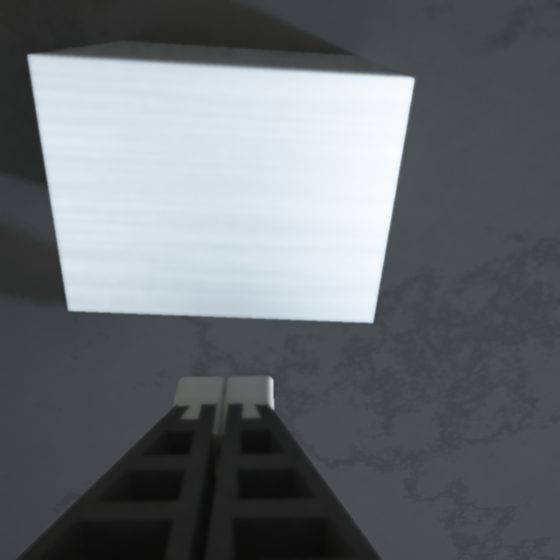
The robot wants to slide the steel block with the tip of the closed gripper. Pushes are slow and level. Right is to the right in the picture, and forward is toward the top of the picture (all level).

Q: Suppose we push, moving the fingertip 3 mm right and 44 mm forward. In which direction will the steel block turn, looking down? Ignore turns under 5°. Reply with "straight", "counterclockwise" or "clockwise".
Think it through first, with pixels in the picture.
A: The push goes from [227, 398] to [232, 207].
In the picture, it goes mostly up.
The center of mass is at [233, 165]. Projected to the push's height, it's at [230, 178].
The push's line passes through the center of mass.
Pushing up, through the center of mass, slides it with almost no turn.
Answer: straight
